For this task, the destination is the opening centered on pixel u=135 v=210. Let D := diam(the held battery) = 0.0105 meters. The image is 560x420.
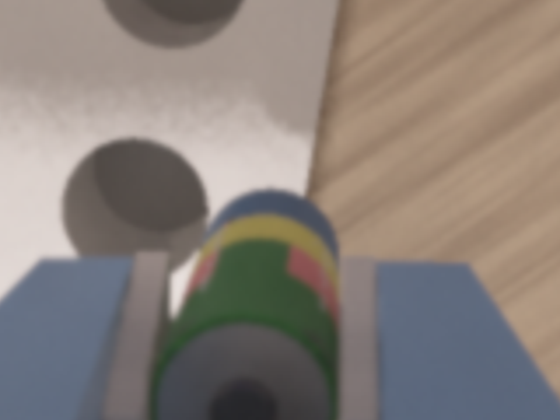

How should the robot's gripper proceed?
Move the held battery 13.1 mm left and 1.5 mm toward the bottom of the picture. Then guide it straight in.
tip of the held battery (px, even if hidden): x=271, y=254
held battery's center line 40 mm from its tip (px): x=247, y=390
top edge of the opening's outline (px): x=133, y=137
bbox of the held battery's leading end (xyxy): [205, 189, 336, 319]
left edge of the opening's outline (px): x=60, y=210
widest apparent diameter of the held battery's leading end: 132 px
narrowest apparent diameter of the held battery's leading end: 128 px
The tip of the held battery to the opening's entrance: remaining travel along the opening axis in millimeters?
Hard to tell from nearly end-on: about 20 to 38 mm. A side view would help.
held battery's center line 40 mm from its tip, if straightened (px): x=245, y=401
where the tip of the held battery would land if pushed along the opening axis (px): x=281, y=194
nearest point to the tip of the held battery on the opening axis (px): x=99, y=273
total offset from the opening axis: 13.2 mm
